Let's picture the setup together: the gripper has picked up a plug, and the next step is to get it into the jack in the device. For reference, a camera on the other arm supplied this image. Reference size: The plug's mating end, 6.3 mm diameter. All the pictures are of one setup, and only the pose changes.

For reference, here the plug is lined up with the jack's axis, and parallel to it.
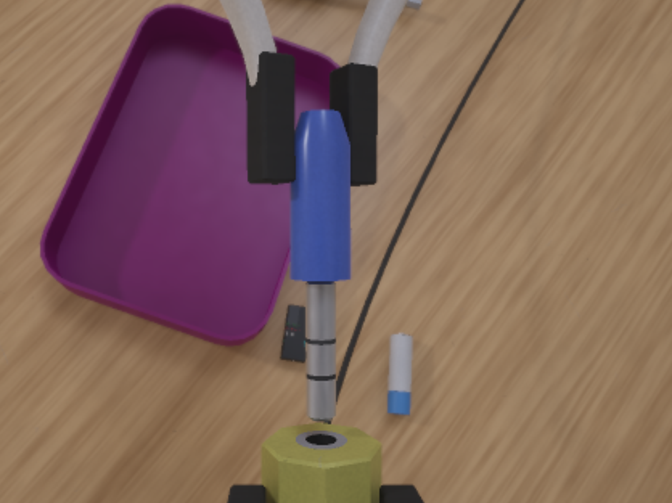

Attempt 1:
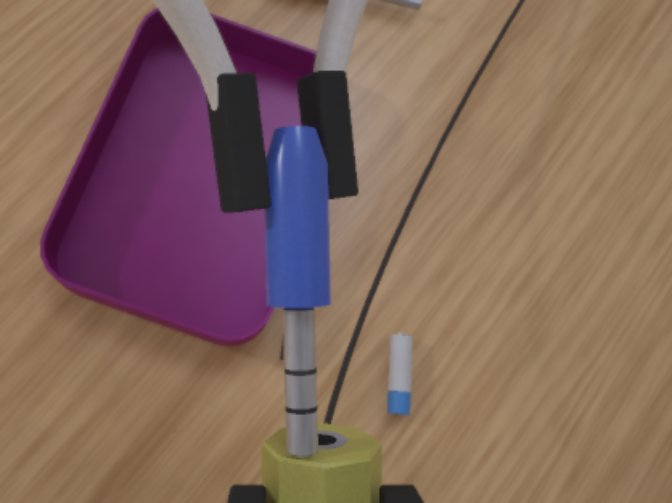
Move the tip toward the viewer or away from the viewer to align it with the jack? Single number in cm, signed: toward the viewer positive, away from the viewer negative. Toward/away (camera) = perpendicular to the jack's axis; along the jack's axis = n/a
-0.91

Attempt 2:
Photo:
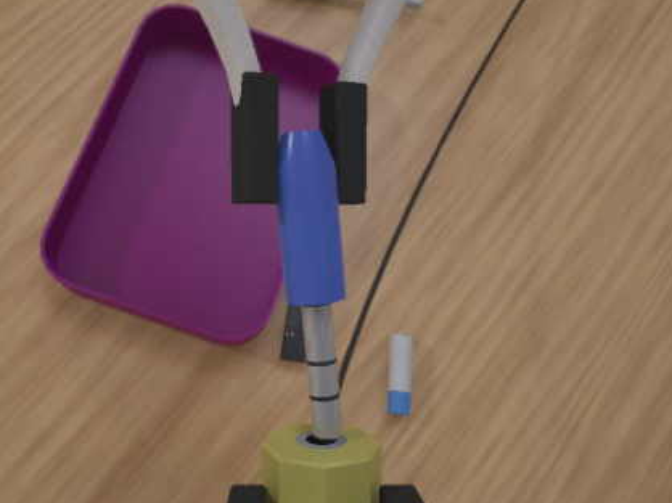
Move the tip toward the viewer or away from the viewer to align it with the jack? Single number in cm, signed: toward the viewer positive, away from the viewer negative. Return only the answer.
0.02

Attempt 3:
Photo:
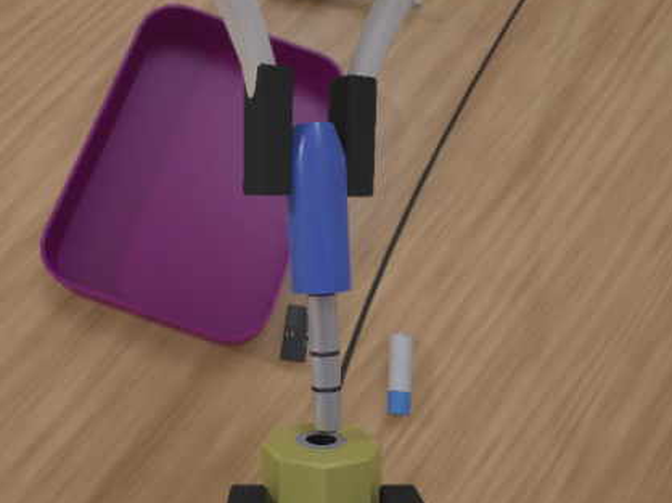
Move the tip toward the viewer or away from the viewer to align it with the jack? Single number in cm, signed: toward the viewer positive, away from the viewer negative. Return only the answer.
-0.03

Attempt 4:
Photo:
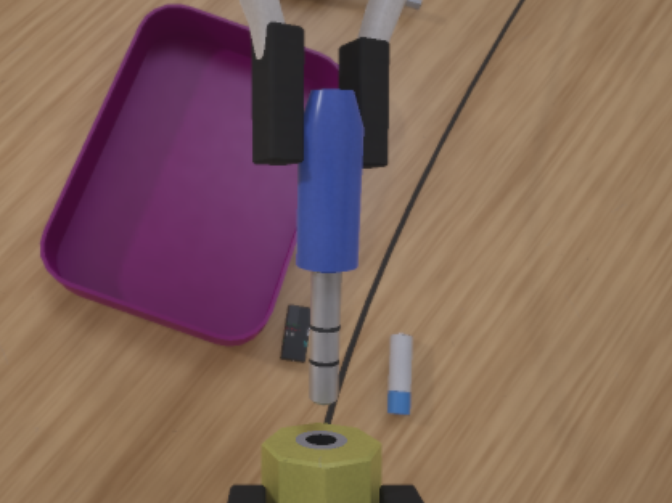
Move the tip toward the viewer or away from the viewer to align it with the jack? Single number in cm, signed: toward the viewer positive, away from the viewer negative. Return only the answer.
0.14

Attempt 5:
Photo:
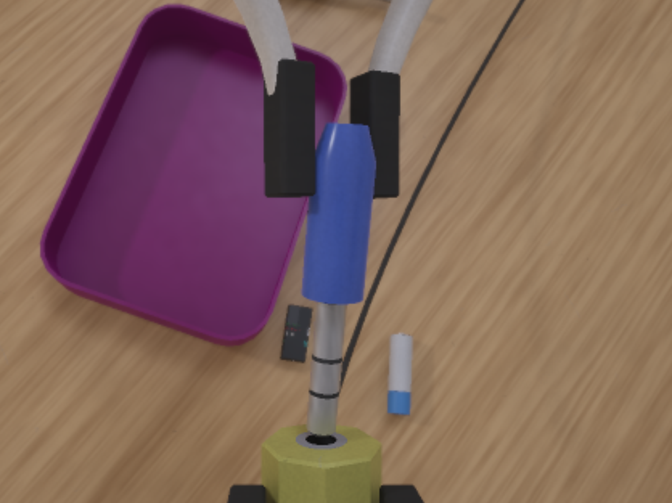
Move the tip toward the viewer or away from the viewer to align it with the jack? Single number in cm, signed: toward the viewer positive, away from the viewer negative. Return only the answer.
0.00

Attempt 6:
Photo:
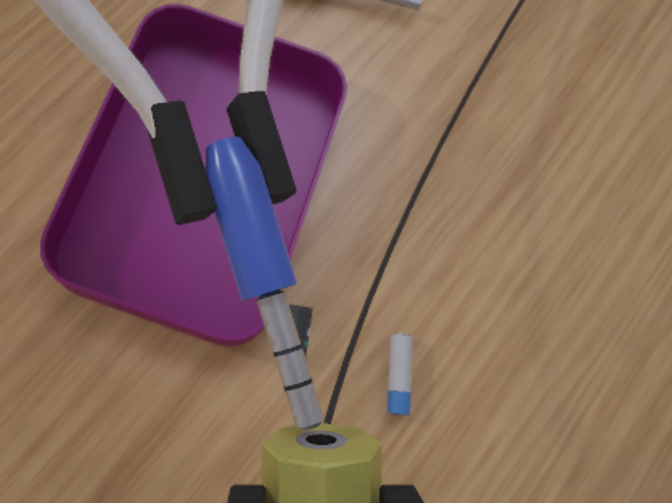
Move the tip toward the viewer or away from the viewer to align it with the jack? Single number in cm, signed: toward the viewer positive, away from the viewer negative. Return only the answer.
-0.03

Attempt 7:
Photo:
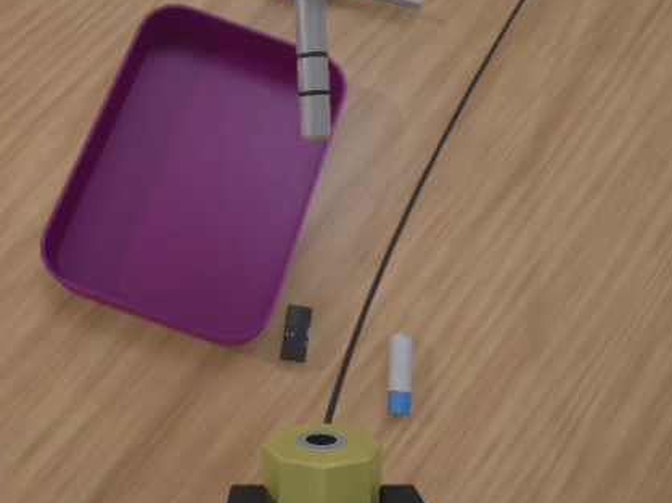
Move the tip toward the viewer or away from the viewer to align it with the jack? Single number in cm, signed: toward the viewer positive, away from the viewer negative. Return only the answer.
0.34
